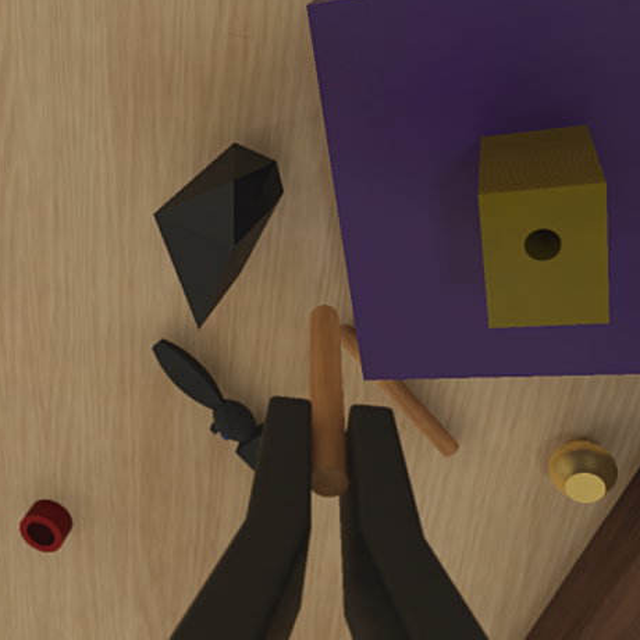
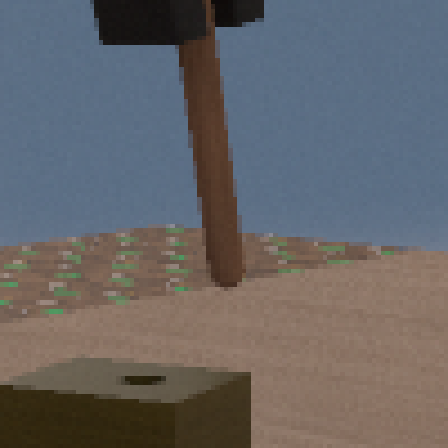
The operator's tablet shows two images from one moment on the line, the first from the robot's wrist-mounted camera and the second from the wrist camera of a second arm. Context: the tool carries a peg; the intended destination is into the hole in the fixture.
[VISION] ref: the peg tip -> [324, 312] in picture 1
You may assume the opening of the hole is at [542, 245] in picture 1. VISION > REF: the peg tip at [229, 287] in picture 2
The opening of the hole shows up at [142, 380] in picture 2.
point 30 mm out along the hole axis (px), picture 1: [550, 313]
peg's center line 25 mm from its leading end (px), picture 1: [325, 374]
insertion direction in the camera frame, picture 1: [0.29, -0.44, 0.85]
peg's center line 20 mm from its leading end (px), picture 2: [214, 173]
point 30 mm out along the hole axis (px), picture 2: [138, 176]
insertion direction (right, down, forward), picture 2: [0.02, 0.97, 0.26]
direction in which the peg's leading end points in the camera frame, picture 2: [0.15, 0.91, 0.38]
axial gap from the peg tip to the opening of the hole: 7 mm
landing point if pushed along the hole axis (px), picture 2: [229, 326]
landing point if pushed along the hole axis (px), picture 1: [329, 298]
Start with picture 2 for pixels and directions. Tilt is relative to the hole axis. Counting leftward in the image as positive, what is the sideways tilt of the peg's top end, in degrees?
7°
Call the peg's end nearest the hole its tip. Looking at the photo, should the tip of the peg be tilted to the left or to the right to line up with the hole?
To the left.
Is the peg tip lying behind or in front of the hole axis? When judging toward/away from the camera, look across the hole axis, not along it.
behind
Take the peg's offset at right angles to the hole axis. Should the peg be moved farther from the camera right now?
No
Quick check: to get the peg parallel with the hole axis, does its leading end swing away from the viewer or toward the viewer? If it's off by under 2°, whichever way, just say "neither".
toward
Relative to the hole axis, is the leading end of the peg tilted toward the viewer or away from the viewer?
away
